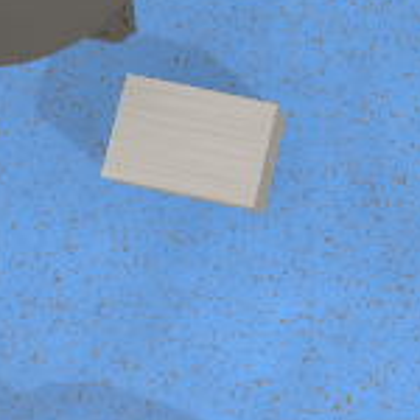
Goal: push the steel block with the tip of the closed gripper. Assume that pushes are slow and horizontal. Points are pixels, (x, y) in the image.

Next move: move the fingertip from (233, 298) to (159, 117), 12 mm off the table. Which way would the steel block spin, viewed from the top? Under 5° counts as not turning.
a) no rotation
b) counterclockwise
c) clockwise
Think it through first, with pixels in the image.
In the image, it goes mostly up.
The center of mass is at (197, 145).
The push's line passes left of the center of mass.
Pushing up, left of the center of mass, turns it clockwise.
Answer: c
